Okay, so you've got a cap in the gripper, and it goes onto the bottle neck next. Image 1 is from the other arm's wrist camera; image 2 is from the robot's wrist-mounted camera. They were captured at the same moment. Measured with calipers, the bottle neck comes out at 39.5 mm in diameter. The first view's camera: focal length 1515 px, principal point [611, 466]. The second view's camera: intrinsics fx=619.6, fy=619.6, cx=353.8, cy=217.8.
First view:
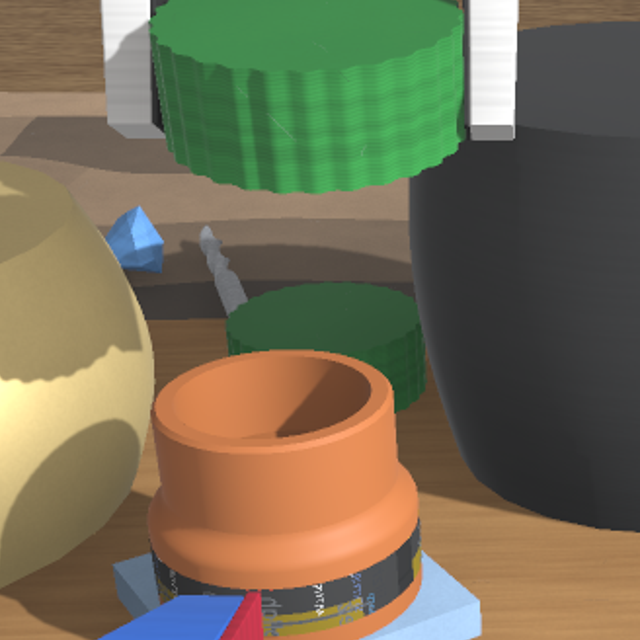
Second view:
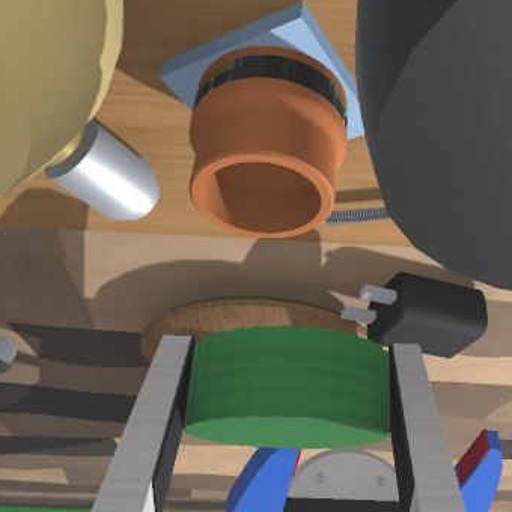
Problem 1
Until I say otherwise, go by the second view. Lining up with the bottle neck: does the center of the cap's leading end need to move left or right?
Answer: left

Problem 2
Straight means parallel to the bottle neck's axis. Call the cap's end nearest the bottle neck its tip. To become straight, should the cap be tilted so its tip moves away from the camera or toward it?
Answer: It should be tilted so its tip moves away from the camera.

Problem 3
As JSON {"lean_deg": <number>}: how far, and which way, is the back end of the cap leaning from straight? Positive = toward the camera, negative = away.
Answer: {"lean_deg": -7}
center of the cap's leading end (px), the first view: [318, 130]
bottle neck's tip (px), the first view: [273, 395]
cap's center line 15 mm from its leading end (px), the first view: [309, 34]
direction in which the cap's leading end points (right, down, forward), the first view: [-0.02, 0.82, 0.58]
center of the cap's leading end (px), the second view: [292, 355]
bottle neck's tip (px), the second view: [262, 200]
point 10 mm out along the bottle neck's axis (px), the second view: [258, 230]
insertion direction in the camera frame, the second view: [0.01, -0.82, 0.58]
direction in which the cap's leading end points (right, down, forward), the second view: [0.01, -0.88, 0.47]
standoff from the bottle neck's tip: 44 mm
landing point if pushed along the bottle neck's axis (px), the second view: [303, 203]
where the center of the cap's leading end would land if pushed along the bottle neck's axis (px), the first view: [340, 394]
